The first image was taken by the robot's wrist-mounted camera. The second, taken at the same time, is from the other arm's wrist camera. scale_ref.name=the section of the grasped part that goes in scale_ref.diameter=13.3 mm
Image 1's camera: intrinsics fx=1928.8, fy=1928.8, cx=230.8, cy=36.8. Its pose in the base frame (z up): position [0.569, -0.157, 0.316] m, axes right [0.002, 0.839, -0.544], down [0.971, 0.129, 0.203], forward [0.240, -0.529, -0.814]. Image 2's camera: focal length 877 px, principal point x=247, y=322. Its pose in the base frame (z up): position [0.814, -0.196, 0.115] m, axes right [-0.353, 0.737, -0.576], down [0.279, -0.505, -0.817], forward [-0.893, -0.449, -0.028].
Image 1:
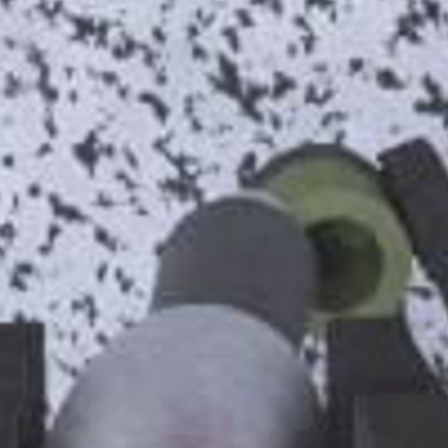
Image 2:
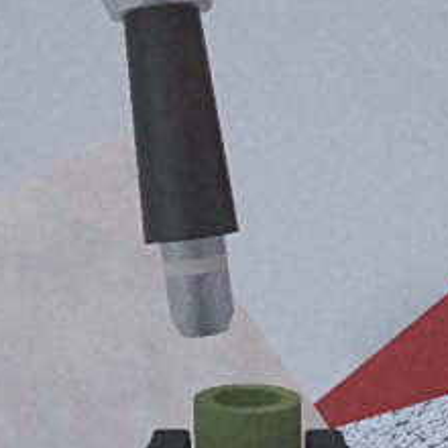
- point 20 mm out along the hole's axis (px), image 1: x=350, y=305
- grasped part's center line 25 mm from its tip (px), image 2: x=188, y=212
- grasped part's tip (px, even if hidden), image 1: x=249, y=231
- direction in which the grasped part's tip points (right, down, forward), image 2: [0.12, 0.98, 0.17]
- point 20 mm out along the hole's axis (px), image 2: x=247, y=297
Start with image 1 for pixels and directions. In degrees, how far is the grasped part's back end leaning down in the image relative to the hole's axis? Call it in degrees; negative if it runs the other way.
1
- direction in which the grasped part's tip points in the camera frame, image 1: [0.08, -0.16, 0.98]
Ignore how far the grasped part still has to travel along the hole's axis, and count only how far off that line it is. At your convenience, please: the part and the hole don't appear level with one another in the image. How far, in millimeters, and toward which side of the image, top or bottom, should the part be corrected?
Toward the bottom, 7.5 mm
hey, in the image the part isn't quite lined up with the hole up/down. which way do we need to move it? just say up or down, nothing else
down
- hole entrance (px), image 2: x=247, y=397
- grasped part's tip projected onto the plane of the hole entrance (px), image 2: x=205, y=382
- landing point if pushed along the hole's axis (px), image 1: x=244, y=213
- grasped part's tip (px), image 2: x=204, y=332
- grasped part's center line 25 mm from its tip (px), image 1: x=235, y=286
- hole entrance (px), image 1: x=335, y=265
